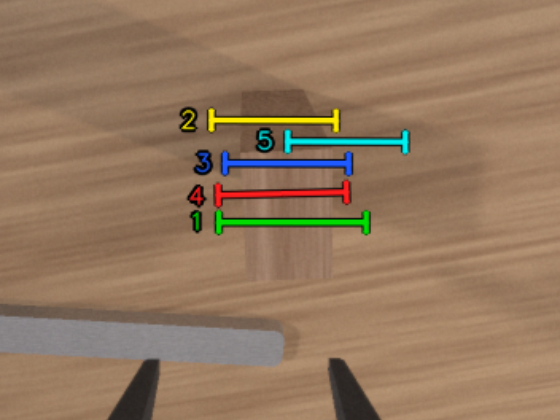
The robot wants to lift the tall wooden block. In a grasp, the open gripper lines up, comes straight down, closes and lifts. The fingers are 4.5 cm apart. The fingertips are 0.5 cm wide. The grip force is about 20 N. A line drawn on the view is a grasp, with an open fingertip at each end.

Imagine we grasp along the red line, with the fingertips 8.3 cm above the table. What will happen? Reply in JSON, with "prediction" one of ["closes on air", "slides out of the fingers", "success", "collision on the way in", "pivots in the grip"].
{"prediction": "success"}
